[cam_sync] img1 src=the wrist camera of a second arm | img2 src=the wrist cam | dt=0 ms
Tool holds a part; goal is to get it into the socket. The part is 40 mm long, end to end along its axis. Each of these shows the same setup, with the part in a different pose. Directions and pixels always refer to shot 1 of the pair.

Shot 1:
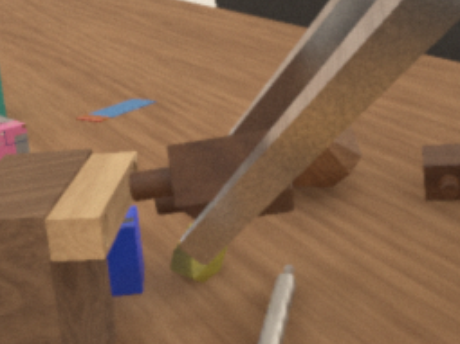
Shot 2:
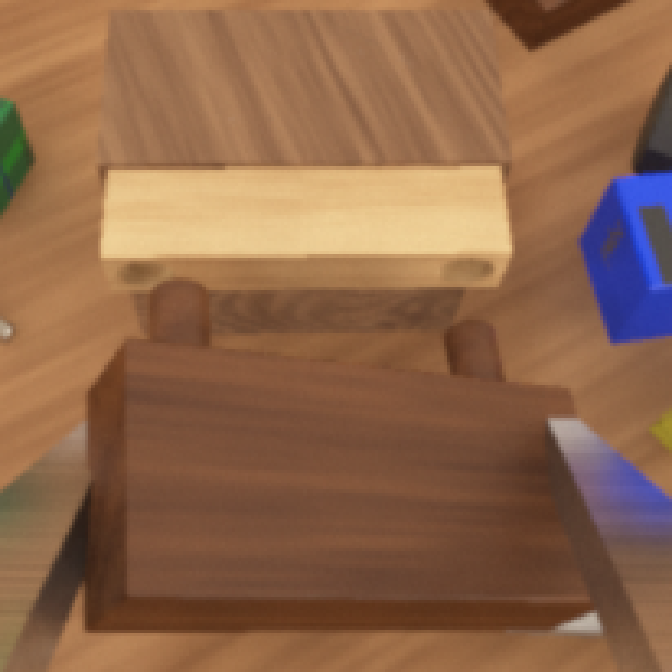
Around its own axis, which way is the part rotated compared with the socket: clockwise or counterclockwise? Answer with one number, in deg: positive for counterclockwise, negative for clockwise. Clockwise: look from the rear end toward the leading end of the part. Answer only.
-25

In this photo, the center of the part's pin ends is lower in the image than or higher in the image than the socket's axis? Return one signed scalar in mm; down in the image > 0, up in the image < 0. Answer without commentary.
-0.8

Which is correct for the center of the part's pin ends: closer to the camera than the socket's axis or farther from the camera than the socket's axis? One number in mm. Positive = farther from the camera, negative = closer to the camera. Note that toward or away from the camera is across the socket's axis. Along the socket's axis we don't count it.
3.3
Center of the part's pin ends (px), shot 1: x=144, y=195
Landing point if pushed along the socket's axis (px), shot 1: x=124, y=197

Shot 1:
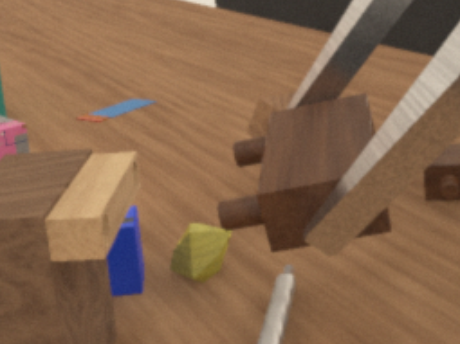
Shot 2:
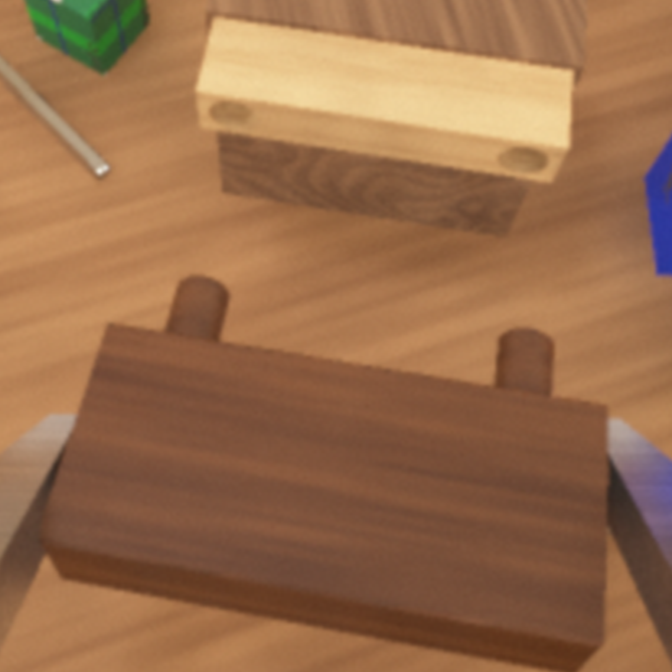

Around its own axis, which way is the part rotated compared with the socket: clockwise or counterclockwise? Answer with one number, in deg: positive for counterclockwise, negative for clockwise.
3

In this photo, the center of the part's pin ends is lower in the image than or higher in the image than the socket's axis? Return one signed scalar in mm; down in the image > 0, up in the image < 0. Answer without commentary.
-2.8

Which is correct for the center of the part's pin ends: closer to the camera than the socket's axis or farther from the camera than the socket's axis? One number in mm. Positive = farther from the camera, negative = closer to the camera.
0.8
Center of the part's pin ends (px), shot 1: x=228, y=183
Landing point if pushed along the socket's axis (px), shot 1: x=122, y=189

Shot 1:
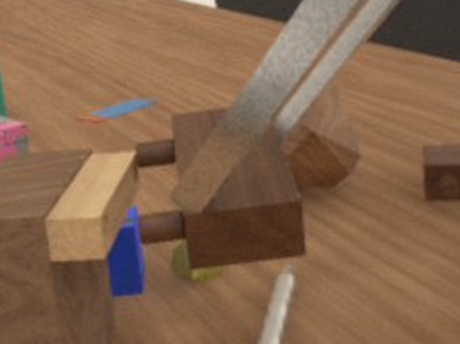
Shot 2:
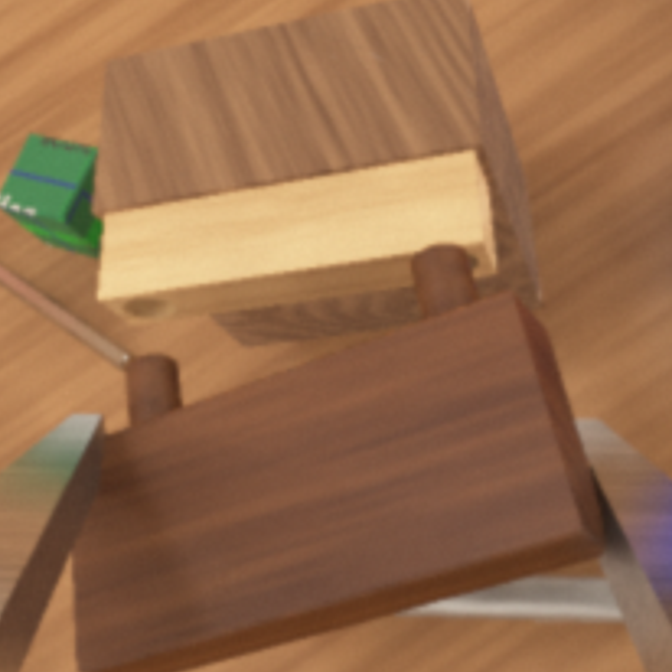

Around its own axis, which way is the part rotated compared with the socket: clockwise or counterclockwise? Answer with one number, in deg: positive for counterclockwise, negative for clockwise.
8

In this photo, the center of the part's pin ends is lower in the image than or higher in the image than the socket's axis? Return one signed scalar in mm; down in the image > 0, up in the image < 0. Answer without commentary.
-2.5

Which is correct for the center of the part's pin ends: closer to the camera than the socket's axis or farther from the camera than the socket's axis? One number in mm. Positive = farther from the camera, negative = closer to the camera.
-0.9
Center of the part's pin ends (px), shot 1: x=137, y=189
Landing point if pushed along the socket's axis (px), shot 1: x=120, y=190

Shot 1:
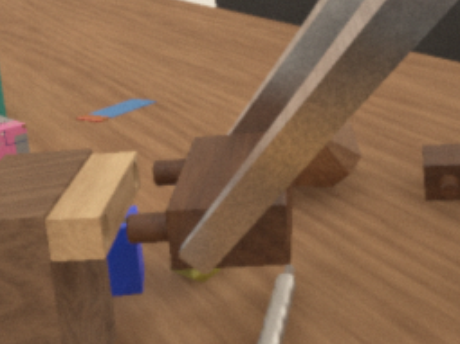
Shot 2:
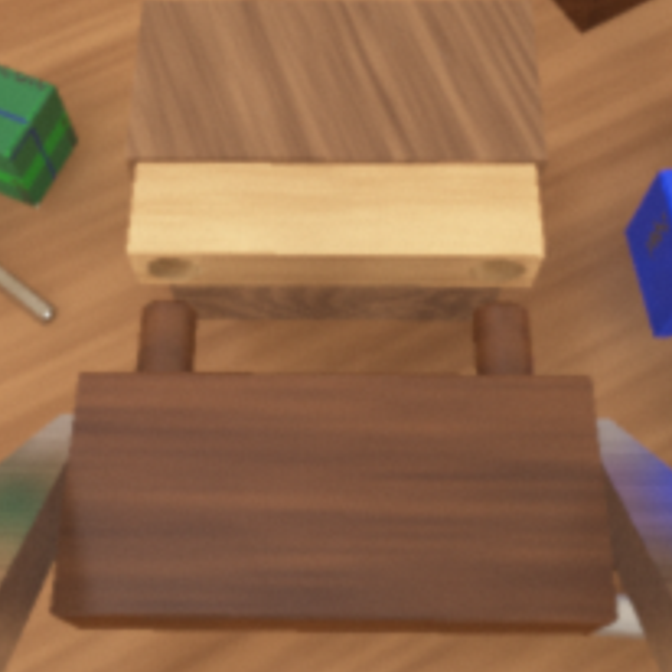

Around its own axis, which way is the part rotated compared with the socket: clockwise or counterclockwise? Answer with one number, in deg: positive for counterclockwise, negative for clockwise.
0

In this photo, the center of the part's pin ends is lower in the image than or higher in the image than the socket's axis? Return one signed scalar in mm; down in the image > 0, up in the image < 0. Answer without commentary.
0.0

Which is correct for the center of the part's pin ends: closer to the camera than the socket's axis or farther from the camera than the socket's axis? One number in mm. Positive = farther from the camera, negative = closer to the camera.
0.0
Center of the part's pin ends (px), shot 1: x=142, y=198
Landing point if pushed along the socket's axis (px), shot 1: x=122, y=200

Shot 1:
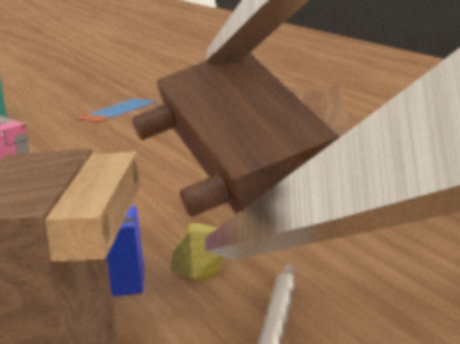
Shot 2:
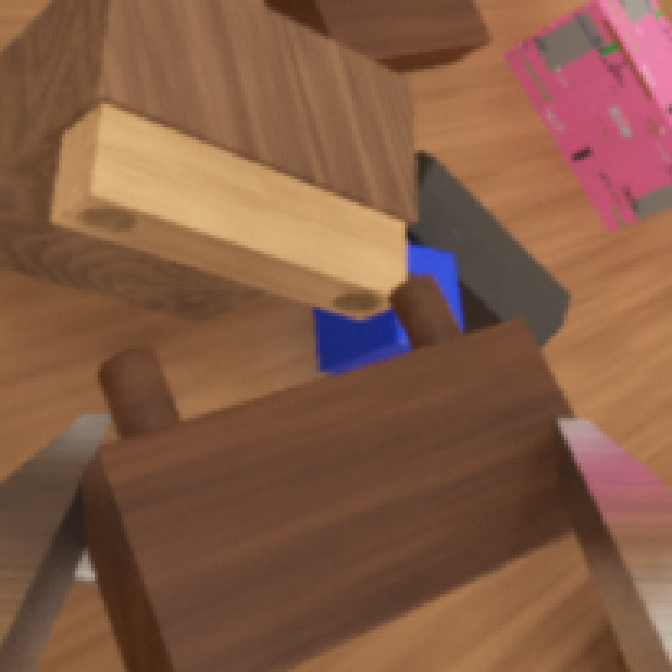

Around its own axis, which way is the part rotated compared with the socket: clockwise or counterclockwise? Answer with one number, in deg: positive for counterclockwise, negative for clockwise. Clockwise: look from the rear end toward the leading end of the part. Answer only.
15

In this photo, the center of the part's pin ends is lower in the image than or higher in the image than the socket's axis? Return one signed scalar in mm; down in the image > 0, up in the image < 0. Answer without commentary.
-9.2

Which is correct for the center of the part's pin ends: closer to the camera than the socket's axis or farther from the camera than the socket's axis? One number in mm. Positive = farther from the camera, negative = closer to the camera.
-3.4
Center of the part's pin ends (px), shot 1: x=158, y=163
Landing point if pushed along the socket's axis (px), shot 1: x=117, y=166

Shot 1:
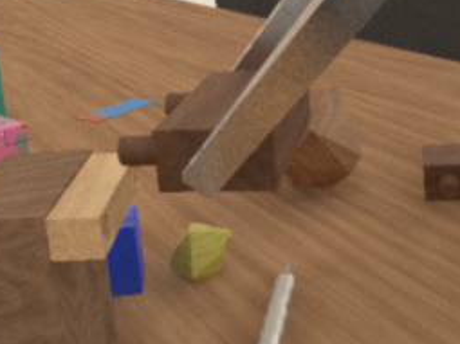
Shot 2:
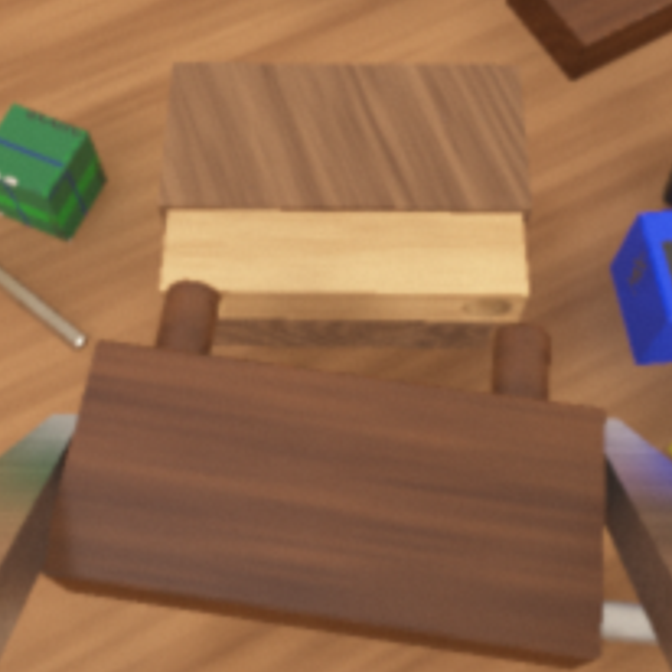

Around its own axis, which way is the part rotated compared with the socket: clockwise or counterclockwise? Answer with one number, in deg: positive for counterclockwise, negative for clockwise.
0

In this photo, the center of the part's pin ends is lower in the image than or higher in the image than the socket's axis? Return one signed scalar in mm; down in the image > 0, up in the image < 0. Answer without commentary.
-19.4

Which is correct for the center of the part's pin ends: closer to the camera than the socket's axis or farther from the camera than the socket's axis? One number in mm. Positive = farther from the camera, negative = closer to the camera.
-4.0
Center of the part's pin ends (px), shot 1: x=146, y=126
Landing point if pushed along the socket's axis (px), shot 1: x=114, y=129
